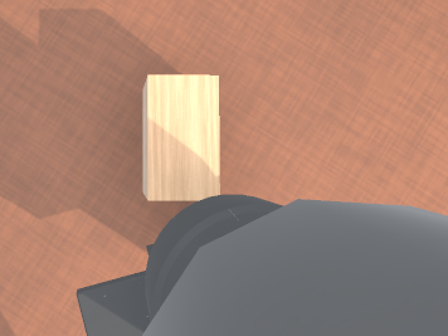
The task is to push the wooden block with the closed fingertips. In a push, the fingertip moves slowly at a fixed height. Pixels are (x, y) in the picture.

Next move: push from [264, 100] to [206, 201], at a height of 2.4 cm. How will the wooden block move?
It slides, and turns clockwise by about 20° (seen from above).
